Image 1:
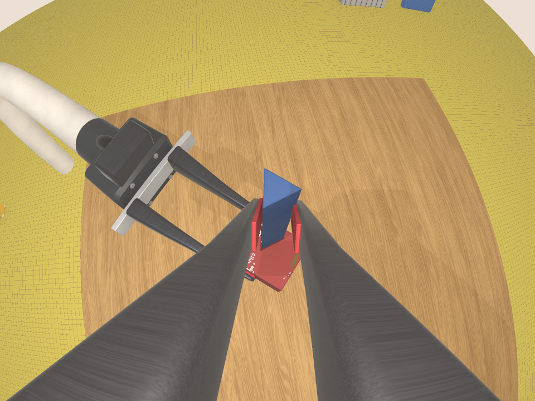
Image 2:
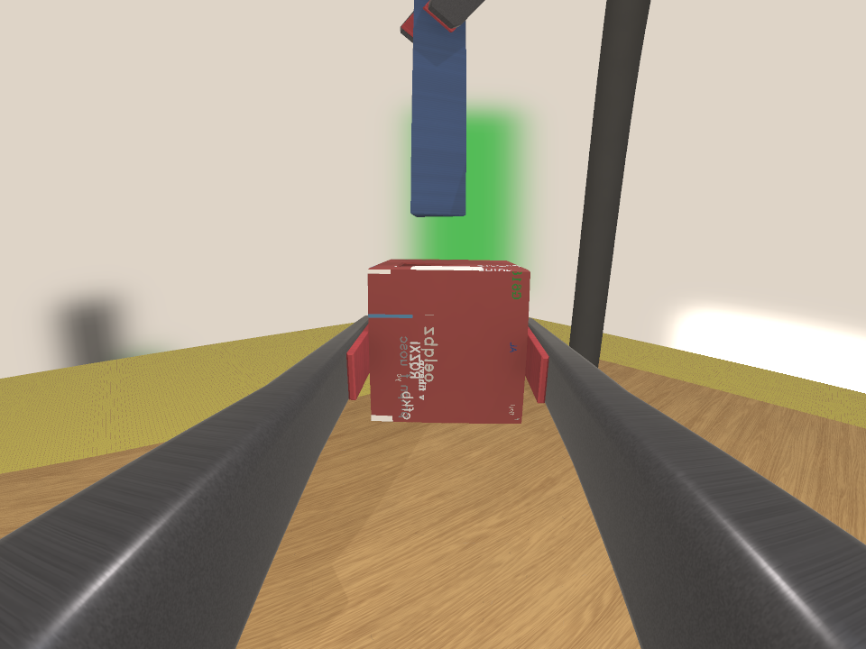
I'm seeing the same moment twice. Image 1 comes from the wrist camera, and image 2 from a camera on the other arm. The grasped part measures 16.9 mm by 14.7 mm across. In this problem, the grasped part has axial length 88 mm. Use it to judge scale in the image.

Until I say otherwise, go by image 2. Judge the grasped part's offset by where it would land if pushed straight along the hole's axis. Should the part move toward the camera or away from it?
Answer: toward
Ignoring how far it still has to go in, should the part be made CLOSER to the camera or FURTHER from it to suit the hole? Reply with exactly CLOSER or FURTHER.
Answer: CLOSER
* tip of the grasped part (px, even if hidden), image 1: (268, 237)
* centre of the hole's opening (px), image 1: (268, 237)
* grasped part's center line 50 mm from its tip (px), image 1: (272, 216)
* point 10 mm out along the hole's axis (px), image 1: (269, 234)
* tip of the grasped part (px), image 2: (430, 216)
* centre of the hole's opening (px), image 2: (420, 264)
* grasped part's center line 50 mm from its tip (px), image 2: (432, 50)
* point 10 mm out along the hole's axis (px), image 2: (420, 228)
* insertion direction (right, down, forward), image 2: [-0.01, 0.98, 0.20]
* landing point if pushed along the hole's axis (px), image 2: (430, 264)
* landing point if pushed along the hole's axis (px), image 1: (268, 241)
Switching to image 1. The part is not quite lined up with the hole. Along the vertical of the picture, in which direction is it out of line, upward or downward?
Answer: Downward
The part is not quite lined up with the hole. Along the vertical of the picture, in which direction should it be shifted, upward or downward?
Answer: Upward
